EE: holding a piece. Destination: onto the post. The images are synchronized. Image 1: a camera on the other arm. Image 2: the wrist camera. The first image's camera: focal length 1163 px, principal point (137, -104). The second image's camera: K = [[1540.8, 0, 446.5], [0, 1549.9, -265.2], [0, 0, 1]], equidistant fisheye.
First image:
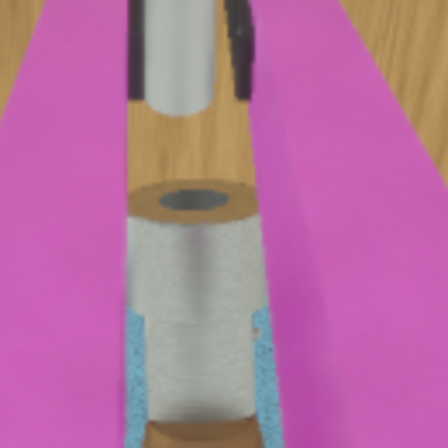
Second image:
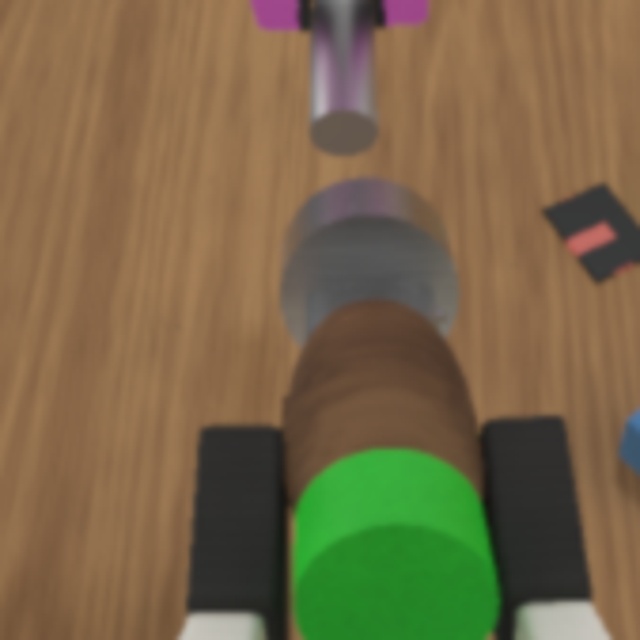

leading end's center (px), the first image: (193, 199)
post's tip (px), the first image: (178, 91)
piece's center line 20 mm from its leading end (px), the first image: (199, 353)
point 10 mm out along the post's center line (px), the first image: (176, 154)
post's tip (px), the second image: (343, 133)
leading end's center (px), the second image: (366, 255)
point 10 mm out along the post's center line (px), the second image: (344, 194)
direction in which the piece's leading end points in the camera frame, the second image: [-0.08, -0.06, 0.99]
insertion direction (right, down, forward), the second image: [-0.06, -0.53, 0.85]
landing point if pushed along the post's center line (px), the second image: (363, 138)
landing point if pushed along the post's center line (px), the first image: (197, 86)
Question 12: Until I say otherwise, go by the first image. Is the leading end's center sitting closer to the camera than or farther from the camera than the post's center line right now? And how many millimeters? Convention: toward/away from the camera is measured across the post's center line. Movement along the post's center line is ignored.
1.2 mm farther
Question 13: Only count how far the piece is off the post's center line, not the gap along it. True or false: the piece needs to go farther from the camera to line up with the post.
False
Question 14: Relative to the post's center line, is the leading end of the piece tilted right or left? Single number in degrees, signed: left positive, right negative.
4
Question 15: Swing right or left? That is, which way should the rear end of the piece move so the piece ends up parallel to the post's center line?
left
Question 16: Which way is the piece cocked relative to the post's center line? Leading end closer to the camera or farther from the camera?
farther
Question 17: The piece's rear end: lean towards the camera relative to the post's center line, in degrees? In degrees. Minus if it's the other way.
28
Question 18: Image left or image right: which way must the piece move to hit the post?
Image left
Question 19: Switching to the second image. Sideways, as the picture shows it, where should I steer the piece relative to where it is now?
Further left
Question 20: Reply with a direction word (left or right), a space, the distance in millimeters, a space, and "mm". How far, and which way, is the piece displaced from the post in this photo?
right 2.4 mm
